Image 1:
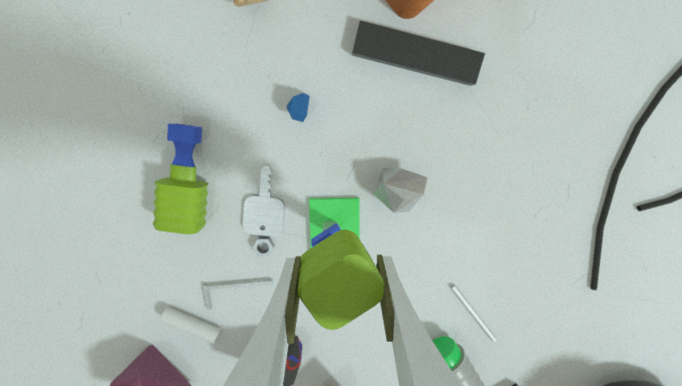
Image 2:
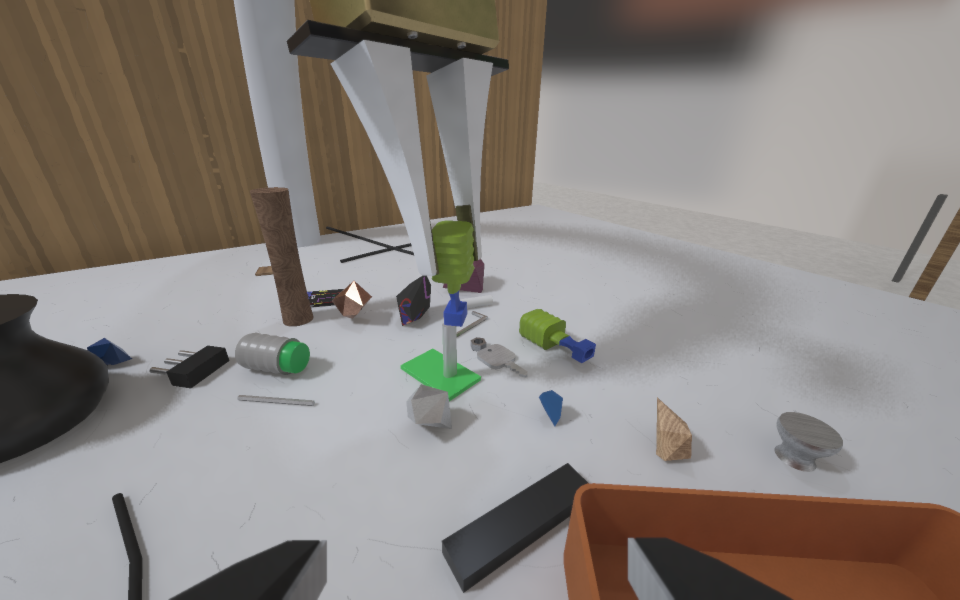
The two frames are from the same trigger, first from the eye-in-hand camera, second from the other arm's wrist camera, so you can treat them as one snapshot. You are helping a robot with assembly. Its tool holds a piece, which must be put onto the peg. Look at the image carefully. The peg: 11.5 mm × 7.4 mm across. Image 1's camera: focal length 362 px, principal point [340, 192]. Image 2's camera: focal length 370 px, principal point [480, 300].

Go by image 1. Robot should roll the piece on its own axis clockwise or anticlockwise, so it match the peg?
clockwise

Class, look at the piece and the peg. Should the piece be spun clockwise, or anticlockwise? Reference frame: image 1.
clockwise

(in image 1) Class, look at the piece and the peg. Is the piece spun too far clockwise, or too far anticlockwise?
anticlockwise

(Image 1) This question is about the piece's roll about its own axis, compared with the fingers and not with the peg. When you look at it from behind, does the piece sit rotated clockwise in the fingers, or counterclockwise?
counterclockwise

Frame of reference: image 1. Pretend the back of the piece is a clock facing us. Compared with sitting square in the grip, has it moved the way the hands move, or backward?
It has moved backward, 31°.

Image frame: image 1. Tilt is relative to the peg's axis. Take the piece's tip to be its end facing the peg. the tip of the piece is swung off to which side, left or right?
left

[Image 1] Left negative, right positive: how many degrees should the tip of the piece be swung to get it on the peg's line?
5°

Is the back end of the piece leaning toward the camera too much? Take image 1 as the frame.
Yes

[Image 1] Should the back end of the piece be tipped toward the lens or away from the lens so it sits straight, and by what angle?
Away from the lens, 3°

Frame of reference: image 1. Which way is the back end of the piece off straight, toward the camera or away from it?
Toward the camera, by 3°.

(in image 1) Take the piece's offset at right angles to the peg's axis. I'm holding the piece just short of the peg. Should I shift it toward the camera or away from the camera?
I should shift it away from the camera.

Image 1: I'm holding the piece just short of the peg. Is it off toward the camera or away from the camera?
It's off toward the camera.
